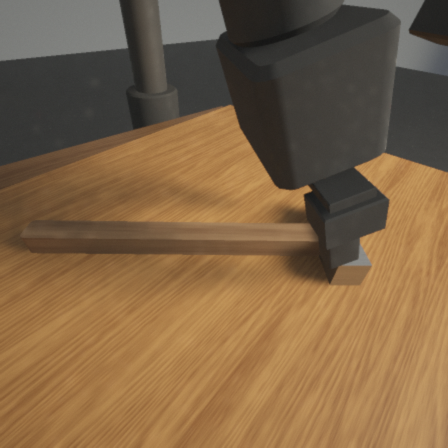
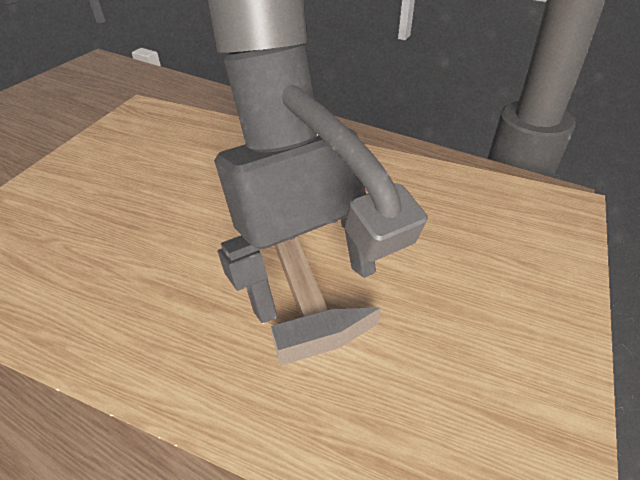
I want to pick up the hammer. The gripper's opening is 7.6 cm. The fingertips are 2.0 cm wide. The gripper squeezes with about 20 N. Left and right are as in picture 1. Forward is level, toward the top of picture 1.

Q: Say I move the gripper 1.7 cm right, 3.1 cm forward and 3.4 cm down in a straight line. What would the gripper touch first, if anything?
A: The hammer
